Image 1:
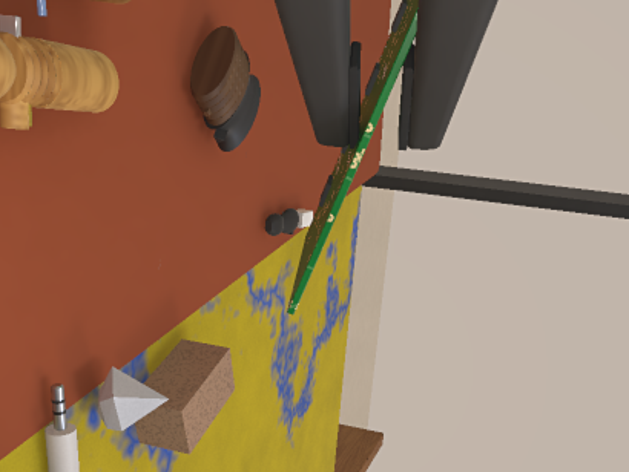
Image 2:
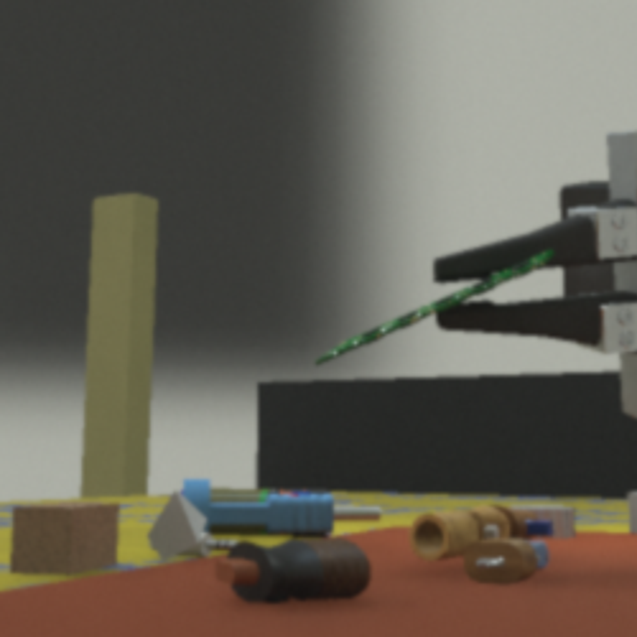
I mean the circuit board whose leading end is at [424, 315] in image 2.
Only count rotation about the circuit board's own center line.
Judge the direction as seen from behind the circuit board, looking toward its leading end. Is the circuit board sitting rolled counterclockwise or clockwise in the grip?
Clockwise
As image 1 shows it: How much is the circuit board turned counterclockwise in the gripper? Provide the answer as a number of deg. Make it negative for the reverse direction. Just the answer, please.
-22
